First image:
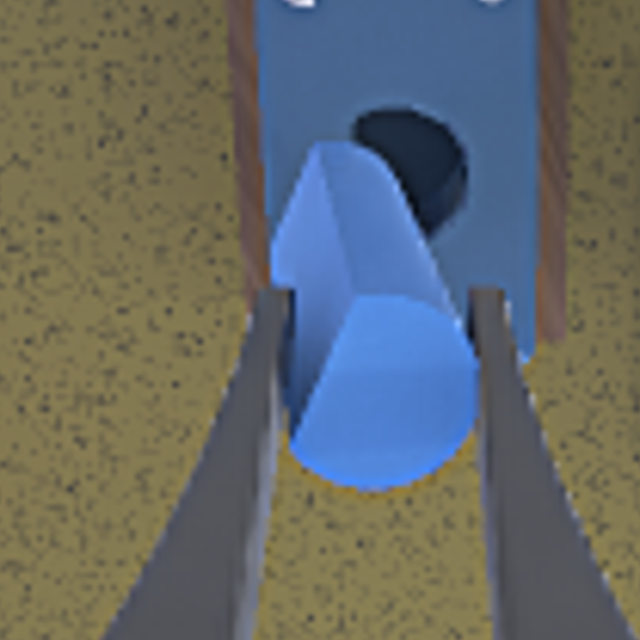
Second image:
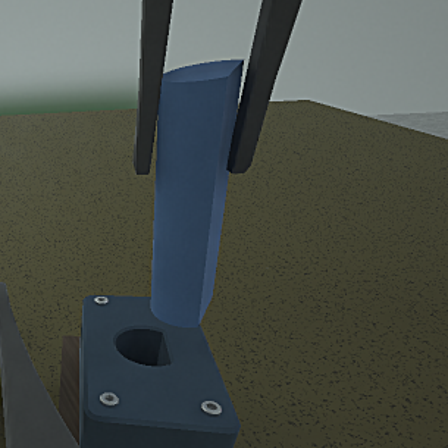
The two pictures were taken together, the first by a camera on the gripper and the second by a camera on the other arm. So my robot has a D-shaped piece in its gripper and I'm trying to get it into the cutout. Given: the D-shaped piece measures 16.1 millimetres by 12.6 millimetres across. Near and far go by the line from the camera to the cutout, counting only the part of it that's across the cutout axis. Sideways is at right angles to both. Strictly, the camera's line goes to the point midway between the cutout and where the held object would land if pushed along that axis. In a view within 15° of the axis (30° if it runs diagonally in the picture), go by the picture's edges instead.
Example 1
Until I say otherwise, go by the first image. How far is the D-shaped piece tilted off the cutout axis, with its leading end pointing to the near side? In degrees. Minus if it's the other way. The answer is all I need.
-4.6
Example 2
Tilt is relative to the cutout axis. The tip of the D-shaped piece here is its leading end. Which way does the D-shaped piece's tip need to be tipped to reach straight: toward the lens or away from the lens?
Toward the lens, by 4.6°.
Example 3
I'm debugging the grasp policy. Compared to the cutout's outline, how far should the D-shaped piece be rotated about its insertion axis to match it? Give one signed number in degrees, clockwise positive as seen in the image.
-25.2°
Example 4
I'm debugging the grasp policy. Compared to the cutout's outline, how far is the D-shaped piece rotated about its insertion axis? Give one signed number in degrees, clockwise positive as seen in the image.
25.2°
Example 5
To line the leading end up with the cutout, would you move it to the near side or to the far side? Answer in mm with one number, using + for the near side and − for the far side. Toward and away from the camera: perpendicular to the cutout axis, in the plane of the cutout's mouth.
0.6
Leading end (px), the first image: (330, 211)
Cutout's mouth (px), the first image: (396, 176)
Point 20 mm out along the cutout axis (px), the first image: (395, 235)
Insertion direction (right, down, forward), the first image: [0.00, -0.43, 0.90]
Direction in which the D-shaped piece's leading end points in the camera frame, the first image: [-0.11, -0.37, 0.92]
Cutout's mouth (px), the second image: (147, 344)
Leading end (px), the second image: (185, 307)
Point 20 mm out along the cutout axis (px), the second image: (159, 278)
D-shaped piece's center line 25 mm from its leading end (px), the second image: (194, 214)
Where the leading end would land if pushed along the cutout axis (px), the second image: (176, 346)
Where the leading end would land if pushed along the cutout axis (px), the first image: (335, 177)
